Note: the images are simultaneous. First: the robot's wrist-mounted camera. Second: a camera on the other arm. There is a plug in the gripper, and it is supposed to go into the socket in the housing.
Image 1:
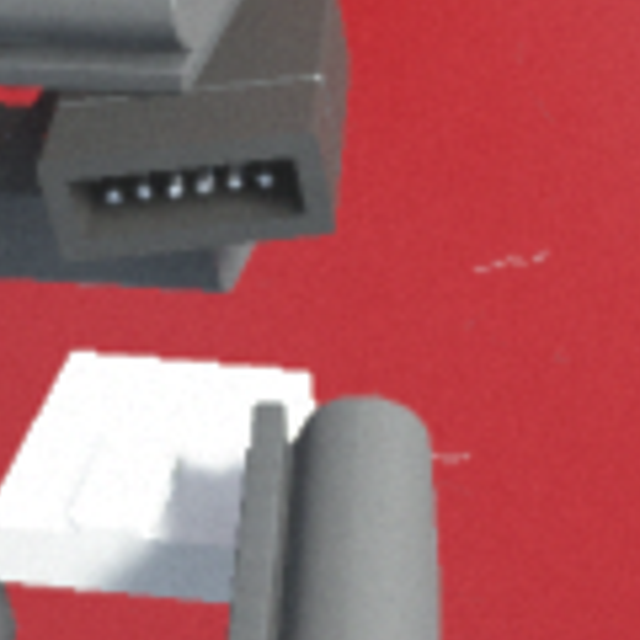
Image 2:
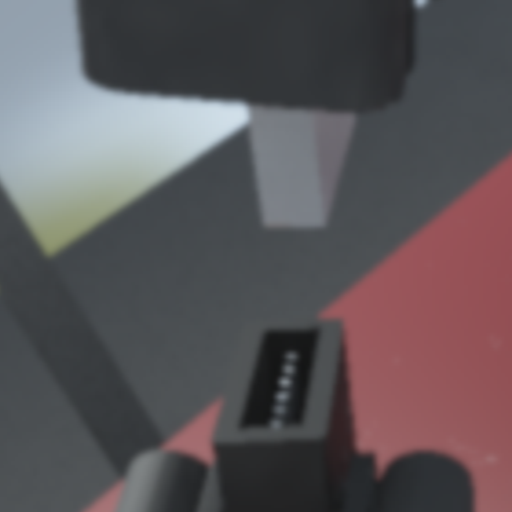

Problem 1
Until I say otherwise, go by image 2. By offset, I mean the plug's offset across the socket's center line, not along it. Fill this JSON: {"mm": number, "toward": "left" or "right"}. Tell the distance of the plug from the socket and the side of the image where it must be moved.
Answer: {"mm": 4.9, "toward": "left"}
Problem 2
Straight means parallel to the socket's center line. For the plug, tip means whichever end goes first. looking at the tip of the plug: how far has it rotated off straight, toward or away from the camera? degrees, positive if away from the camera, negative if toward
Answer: +11°
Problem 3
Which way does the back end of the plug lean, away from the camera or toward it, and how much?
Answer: Toward the camera, 11 degrees.
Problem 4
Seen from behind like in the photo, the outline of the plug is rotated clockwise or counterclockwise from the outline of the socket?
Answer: clockwise
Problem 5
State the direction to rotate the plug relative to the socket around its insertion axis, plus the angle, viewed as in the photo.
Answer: counterclockwise, 5°
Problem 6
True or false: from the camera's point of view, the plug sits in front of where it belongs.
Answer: False
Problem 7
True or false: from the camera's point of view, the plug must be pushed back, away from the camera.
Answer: False
